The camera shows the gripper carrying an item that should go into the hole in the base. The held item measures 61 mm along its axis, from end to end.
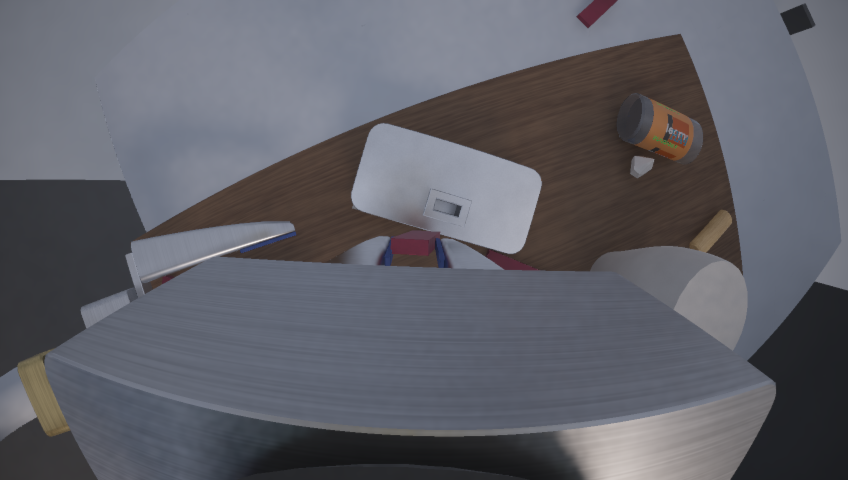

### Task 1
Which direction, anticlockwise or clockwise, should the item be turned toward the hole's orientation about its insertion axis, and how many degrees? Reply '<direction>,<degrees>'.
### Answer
clockwise,14
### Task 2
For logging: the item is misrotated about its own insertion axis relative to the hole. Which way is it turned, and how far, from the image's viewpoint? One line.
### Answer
counterclockwise 14 degrees
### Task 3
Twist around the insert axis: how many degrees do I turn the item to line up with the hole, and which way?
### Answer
14°, clockwise
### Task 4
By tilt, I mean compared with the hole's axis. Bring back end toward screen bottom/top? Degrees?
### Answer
Toward screen bottom, 2°
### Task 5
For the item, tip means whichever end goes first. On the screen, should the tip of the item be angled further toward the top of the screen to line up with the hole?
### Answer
Yes
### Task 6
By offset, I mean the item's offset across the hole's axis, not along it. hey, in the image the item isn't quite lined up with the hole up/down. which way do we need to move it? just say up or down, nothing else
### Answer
up
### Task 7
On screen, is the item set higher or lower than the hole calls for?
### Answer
lower
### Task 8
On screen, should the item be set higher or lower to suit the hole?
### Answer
higher
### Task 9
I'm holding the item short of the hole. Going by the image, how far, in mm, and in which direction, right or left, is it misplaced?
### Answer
15.0 mm, left
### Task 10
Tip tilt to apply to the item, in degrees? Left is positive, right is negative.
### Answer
+10°
